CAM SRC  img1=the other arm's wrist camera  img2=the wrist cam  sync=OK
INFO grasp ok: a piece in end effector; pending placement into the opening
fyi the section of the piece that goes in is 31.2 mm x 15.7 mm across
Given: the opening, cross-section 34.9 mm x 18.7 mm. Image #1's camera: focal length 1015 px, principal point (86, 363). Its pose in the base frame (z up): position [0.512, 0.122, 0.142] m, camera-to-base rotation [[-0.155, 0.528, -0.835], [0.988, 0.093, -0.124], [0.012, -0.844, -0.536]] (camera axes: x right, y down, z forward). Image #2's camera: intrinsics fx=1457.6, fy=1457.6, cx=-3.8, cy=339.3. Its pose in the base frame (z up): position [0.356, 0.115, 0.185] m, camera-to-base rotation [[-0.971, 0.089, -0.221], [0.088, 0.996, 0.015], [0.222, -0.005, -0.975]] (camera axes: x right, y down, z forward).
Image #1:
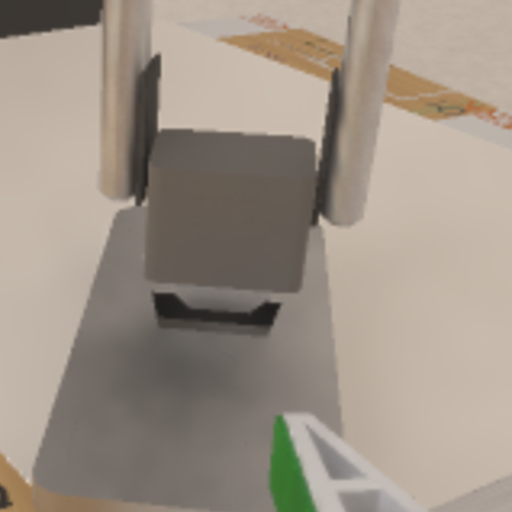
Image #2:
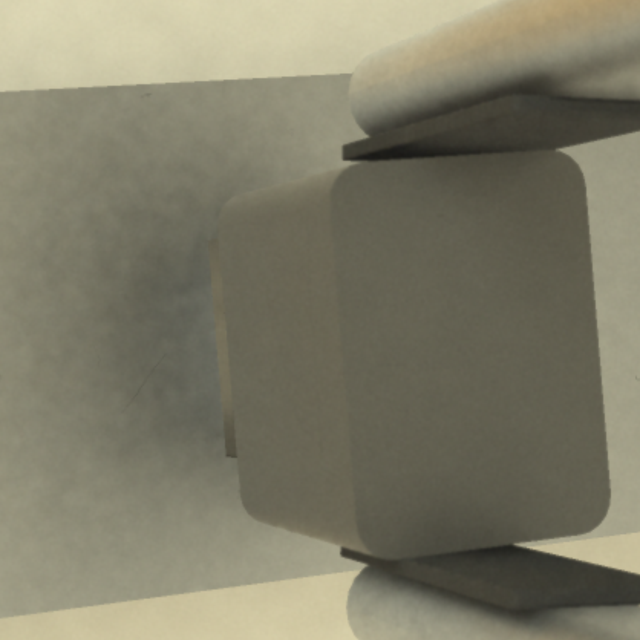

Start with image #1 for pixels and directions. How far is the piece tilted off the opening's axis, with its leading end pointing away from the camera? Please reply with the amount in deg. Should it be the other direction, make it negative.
0
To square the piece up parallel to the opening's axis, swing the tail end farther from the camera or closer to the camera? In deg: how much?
0°
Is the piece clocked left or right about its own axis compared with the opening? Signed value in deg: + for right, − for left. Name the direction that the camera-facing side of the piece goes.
0
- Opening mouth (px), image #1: (214, 314)
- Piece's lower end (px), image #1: (219, 301)
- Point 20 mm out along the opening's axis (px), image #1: (220, 244)
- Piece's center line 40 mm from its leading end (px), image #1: (233, 154)
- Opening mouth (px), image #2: (285, 342)
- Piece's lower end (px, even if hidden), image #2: (298, 350)
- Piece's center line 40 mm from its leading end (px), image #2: (470, 351)
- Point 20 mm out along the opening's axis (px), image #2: (357, 341)
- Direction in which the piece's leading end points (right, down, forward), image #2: [-0.22, 0.00, 0.97]
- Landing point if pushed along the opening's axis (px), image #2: (286, 350)
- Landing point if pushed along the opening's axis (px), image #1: (218, 314)
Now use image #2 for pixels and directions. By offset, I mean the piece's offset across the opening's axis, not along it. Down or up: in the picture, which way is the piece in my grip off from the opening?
down
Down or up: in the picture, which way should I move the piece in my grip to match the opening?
up
